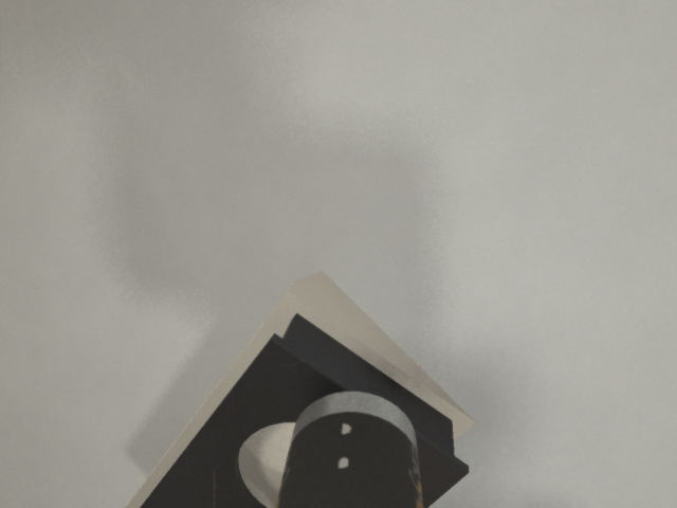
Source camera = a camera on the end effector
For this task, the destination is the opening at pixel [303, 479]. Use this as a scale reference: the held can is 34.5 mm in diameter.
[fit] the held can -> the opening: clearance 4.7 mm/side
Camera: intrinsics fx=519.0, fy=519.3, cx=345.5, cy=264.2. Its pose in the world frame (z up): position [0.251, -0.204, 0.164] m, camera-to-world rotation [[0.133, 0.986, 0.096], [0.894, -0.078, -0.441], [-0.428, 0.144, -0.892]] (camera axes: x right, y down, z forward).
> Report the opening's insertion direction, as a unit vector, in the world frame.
[-0.27, -0.25, -0.93]
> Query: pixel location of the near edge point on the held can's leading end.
(365, 394)
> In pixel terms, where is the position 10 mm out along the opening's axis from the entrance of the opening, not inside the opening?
(295, 505)
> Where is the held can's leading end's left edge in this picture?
(301, 427)
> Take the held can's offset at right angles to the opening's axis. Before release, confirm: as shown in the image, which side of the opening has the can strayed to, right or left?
Right
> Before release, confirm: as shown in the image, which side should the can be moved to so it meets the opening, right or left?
Left
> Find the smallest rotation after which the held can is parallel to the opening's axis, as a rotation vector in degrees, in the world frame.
[5, -1, -1]
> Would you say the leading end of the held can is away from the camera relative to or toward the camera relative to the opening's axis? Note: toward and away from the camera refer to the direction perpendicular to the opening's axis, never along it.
Toward
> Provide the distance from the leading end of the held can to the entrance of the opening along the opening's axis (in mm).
5.2 mm
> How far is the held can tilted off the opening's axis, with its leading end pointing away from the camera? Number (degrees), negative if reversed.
2
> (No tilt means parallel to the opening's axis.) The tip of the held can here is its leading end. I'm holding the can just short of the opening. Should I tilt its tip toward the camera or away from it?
Toward the camera.
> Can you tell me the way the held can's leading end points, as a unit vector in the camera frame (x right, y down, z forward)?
[0.06, -0.37, 0.93]
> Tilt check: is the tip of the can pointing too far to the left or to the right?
left
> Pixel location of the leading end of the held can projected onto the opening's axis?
(299, 493)
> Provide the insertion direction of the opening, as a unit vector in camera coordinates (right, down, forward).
[0.14, -0.38, 0.91]
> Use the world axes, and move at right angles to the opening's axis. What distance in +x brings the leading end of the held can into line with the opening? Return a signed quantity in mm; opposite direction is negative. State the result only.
18.7
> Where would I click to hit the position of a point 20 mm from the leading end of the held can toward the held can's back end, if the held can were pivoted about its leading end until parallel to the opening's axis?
(343, 494)
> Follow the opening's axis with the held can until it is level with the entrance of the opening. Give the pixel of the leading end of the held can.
(356, 426)
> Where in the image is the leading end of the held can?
(354, 438)
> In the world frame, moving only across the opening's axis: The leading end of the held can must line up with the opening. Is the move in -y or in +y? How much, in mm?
-y, 21.1 mm
